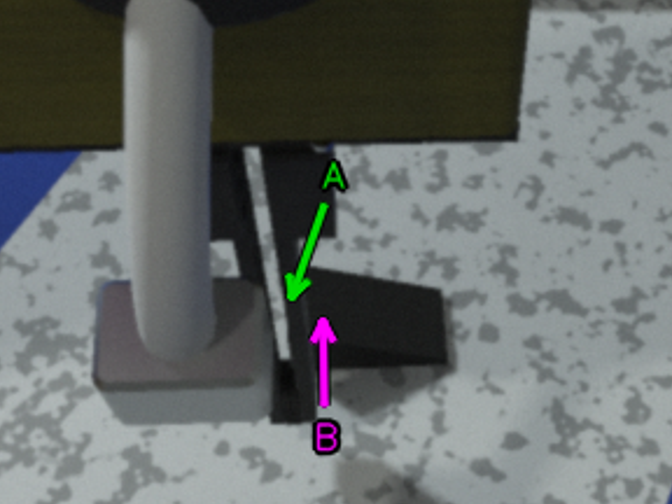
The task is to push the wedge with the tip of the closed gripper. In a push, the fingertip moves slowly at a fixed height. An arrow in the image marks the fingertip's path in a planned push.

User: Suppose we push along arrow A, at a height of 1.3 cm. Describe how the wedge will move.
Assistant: It slides, and turns counterclockwise by about 25° (seen from above).
